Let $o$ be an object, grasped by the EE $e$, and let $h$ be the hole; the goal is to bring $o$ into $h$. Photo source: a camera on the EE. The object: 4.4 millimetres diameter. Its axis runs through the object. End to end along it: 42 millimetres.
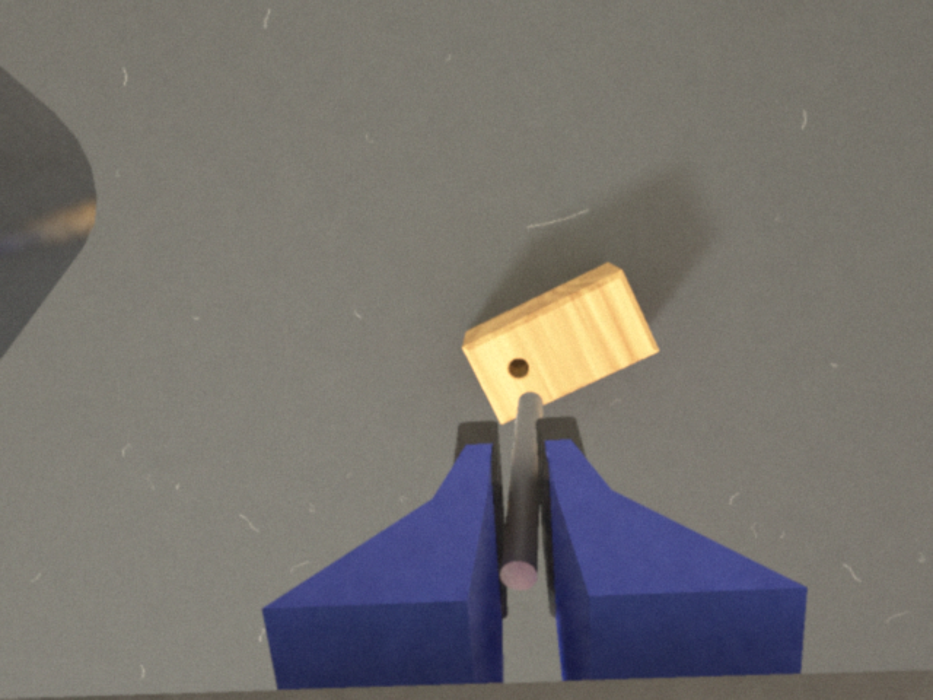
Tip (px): (530, 402)
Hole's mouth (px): (518, 368)
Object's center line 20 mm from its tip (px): (525, 468)
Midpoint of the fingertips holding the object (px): (520, 482)
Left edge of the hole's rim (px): (508, 368)
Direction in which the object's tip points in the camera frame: [0.11, -0.41, 0.90]
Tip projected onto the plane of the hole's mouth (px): (522, 351)
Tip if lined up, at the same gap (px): (525, 425)
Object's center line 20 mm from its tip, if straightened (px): (536, 440)
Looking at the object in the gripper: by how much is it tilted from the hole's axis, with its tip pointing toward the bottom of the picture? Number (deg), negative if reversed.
-13
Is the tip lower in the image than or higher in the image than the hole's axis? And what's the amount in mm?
Higher, 4.0 mm
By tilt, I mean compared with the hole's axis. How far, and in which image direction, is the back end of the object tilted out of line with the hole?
4° to the left
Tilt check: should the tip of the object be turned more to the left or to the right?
left
